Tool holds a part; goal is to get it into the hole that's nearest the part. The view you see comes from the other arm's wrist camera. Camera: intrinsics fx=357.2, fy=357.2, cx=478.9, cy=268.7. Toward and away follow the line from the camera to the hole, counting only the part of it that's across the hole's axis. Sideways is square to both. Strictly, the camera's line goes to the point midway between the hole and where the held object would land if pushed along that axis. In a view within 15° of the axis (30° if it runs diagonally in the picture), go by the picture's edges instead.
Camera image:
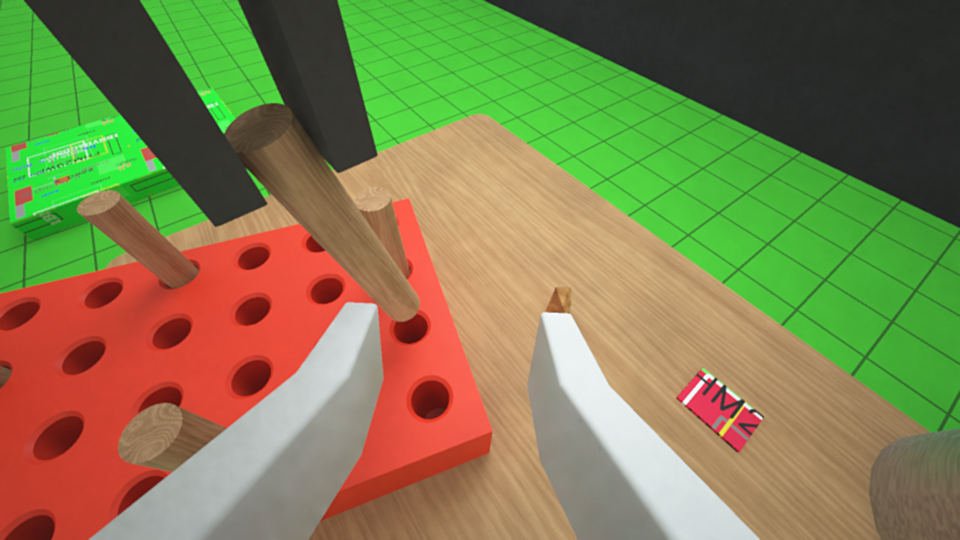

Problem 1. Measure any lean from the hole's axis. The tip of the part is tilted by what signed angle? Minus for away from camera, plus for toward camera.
-4°
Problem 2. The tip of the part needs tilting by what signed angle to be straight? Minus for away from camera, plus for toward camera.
+4°
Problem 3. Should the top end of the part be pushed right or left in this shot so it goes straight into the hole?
Right.
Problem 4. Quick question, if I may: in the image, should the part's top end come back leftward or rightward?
It should come back 10° rightward.
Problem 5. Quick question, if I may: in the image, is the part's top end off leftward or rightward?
It is off 10° leftward.
